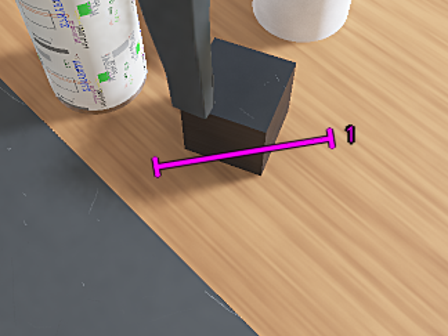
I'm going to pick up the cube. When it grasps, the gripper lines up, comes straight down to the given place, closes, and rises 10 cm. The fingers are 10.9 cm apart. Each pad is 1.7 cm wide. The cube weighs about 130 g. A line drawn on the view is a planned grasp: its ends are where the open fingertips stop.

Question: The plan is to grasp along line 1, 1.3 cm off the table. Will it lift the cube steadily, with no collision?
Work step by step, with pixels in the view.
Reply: Open fingertips: (156, 167) and (330, 138)
Way in: clear.
The fingers overlap it by 3.9 cm from their tips.
They meet a corner or a slope.
That's too steep for friction to hold.
Answer: No.
